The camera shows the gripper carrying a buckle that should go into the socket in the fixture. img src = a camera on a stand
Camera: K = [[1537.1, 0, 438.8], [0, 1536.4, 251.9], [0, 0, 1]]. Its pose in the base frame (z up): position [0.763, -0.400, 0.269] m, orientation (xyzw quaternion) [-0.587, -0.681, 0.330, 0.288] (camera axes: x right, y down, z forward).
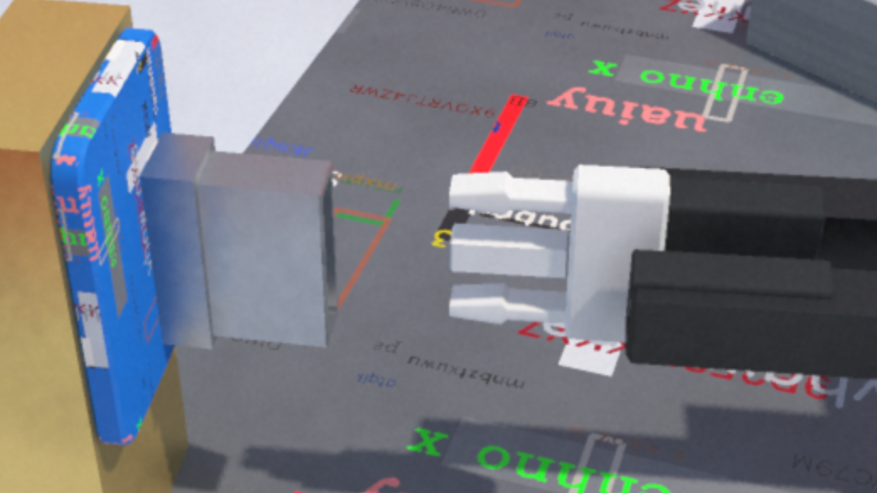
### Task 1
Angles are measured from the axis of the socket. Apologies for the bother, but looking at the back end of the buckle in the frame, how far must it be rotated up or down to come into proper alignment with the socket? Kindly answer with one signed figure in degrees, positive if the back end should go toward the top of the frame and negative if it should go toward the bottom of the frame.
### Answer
-2°

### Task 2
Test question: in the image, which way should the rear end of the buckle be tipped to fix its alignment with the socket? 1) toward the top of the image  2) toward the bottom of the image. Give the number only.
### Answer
2

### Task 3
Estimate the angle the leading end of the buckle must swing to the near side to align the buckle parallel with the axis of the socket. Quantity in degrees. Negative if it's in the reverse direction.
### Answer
-1

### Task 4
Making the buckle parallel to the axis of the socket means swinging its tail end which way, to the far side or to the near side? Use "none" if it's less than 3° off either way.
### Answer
none

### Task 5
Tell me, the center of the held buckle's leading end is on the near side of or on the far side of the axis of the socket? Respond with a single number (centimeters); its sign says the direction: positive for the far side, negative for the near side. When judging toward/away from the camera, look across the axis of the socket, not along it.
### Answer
-0.25

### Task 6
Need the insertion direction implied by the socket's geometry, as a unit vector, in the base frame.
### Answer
[0.00, -1.00, 0.00]

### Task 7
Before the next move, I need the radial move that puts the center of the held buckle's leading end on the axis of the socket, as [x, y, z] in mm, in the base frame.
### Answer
[0.7, 0.0, -4.9]

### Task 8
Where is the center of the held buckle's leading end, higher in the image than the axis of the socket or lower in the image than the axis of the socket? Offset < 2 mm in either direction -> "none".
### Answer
Higher

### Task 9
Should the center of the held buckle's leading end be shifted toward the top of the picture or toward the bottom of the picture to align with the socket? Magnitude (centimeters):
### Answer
Down, 0.43 cm

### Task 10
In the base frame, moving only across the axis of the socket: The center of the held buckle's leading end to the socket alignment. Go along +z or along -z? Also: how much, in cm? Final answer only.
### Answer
-z, 0.49 cm

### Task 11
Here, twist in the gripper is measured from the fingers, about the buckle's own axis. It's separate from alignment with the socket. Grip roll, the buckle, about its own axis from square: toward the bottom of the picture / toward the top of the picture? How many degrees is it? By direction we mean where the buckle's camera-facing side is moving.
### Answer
Up, 7°

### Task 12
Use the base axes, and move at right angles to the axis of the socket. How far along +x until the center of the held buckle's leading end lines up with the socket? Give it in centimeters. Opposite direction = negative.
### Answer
0.07

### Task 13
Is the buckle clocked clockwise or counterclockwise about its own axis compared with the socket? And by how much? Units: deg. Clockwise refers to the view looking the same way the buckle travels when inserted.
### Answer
Clockwise, 1°

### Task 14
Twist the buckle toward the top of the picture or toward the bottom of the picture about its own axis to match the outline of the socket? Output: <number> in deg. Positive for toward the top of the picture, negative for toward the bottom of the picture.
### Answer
-1

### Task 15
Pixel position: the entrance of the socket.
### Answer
(330, 256)

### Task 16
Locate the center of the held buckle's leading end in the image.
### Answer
(451, 247)

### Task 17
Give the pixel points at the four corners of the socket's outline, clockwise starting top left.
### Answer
(330, 174), (337, 310), (329, 335), (322, 197)

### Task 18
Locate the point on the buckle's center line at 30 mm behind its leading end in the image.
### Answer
(602, 256)

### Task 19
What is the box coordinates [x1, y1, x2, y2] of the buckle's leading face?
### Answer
[449, 173, 453, 317]

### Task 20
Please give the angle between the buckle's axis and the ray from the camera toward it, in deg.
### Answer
85°

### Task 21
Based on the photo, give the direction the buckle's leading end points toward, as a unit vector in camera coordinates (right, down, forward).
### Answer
[-0.99, -0.06, 0.09]

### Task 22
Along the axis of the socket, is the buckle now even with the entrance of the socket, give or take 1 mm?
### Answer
No

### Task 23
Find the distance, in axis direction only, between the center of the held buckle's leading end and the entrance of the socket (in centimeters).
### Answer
2.47 cm

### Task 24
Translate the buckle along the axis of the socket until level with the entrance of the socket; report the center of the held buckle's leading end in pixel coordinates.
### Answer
(329, 235)

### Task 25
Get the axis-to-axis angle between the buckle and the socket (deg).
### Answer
2°
